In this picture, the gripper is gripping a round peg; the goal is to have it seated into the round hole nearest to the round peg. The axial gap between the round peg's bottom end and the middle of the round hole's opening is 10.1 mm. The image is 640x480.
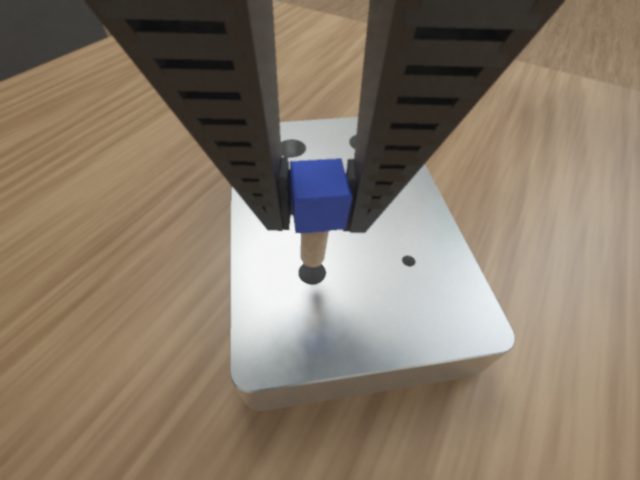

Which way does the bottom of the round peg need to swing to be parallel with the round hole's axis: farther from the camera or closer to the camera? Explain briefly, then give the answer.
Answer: If it were straight, the round peg would be seen about 35° from end-on
It's seen about 31° from end-on
Its tail end leans 35 - 31 = 4° closer to the camera, so its bottom points farther from the camera
Final answer: closer
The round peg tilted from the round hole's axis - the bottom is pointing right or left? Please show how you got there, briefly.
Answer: Bottom at [312, 256]
30 mm back along its center line: [318, 187]
If it were straight, that would be at [312, 178]
The difference has a component of 5.9 px right
At about 4.52 px/mm, that's 5.9 / 4.52 = 1.3 mm
Its tail end leans asin(1.3 / 30) = 2° that way, so its bottom points left
Final answer: left
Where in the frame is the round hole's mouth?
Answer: [312, 272]
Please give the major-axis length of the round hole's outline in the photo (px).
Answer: 30 px
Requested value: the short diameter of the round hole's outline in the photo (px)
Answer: 25 px
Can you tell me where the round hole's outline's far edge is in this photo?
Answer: [312, 260]
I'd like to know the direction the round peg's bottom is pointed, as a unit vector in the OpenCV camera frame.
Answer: [-0.07, 0.55, 0.83]
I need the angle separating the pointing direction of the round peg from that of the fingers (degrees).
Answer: 5°
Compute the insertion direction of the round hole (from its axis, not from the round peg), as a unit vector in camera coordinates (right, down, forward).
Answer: [-0.02, 0.62, 0.79]
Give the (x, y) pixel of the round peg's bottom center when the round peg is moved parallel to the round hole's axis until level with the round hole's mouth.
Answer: [312, 275]
